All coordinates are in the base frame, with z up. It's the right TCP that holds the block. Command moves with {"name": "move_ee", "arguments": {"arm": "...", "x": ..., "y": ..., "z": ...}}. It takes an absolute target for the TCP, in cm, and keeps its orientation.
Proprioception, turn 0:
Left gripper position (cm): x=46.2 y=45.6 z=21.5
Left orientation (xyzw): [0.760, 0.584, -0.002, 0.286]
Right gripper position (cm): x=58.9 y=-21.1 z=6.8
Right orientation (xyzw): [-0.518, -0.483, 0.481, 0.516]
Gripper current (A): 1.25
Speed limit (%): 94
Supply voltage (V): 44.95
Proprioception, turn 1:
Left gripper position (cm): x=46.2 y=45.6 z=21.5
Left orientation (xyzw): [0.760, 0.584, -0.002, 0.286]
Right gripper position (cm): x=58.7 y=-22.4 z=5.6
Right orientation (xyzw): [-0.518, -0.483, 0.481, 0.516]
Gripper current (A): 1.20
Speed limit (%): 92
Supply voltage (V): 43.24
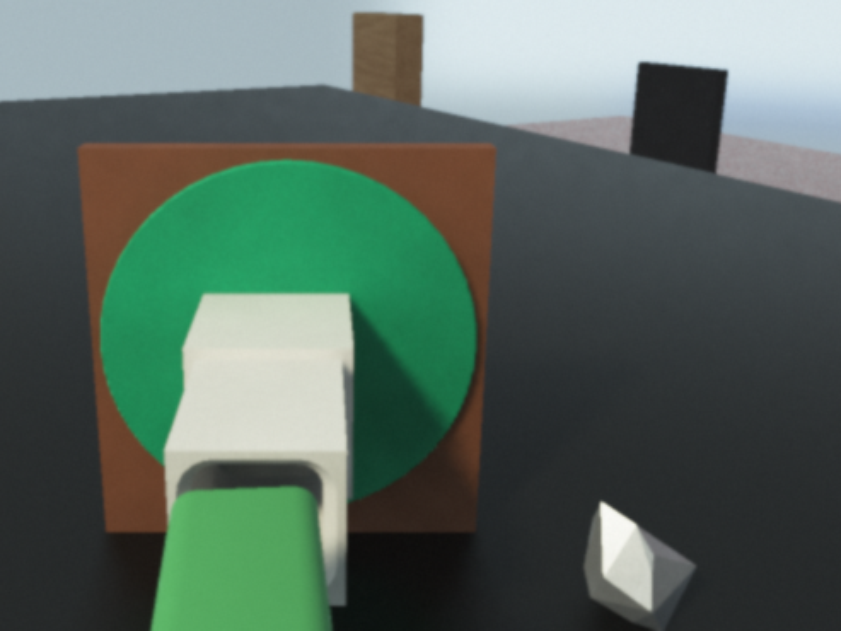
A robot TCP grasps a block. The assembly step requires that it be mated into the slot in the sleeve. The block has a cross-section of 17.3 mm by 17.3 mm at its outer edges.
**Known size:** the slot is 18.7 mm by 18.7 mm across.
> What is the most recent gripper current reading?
1.20 A
